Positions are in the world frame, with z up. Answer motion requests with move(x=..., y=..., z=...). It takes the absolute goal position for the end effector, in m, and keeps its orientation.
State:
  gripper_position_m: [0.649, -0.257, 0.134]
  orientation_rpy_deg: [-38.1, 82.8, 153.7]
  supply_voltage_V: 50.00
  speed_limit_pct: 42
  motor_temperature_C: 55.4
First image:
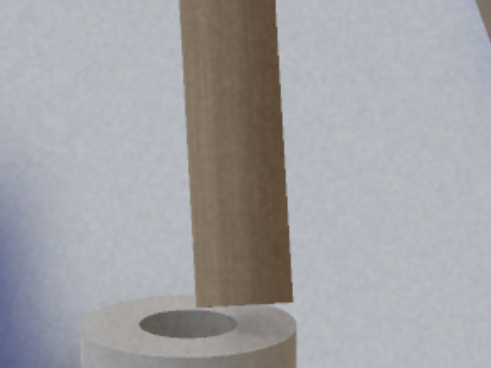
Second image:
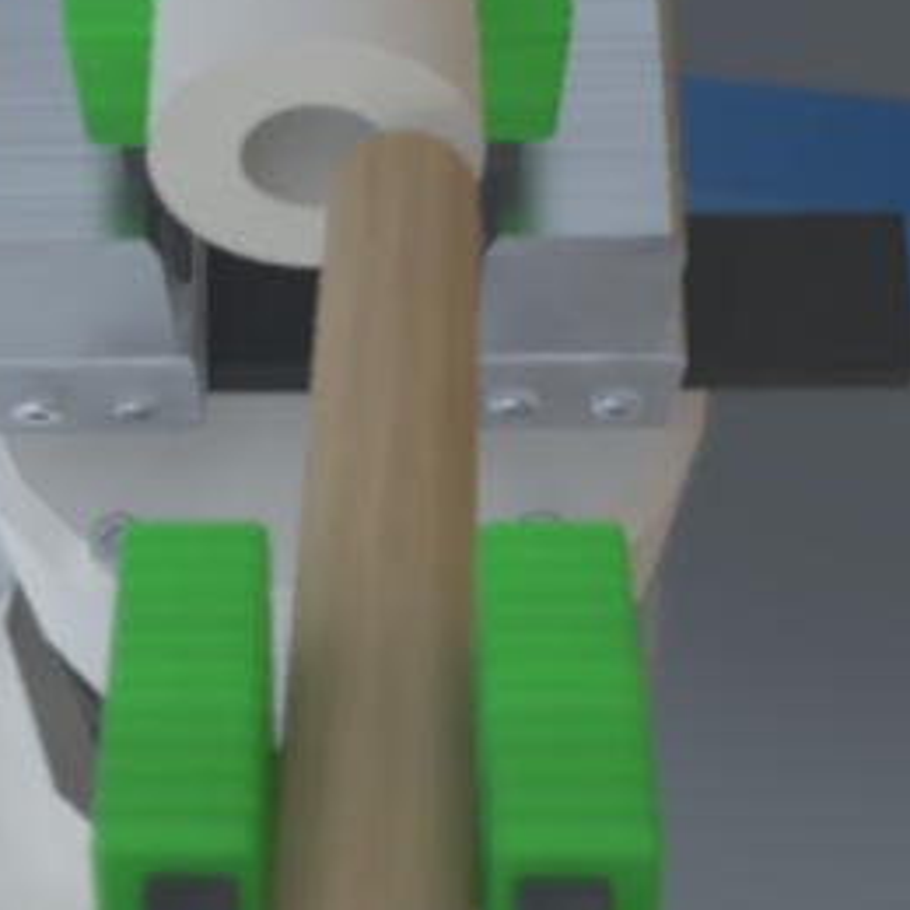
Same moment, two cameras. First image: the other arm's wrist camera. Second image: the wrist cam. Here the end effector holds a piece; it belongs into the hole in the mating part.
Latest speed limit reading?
42%
